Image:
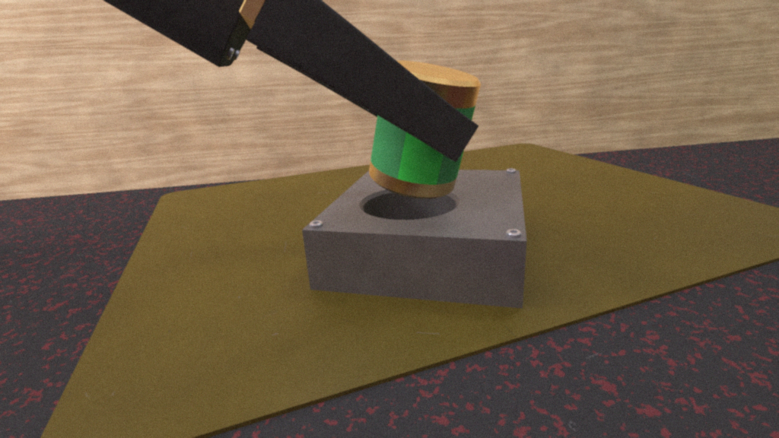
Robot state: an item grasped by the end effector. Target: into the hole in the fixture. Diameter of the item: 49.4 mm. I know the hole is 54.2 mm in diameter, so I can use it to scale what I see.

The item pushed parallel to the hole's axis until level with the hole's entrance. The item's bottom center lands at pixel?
(411, 201)
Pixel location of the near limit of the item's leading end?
(410, 197)
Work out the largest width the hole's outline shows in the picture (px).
93
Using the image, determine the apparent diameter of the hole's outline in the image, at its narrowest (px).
30
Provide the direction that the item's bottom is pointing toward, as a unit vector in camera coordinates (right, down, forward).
[-0.17, 0.88, 0.45]
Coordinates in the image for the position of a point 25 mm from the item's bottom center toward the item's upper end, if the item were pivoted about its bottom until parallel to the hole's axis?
(409, 137)
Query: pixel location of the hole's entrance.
(409, 201)
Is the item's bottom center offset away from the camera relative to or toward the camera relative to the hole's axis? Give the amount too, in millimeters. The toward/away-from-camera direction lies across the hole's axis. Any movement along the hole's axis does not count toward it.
0 mm
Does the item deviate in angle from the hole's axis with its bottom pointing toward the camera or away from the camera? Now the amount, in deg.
6.4° away
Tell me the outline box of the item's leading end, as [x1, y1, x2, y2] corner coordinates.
[372, 165, 449, 198]
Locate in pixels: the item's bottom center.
(411, 180)
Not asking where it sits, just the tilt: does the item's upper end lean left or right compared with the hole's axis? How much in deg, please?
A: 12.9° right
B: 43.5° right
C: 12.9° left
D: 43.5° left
A
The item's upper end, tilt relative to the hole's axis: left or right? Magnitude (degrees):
12.9° right
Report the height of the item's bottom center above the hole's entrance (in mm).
12
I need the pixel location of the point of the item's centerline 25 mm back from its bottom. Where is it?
(419, 139)
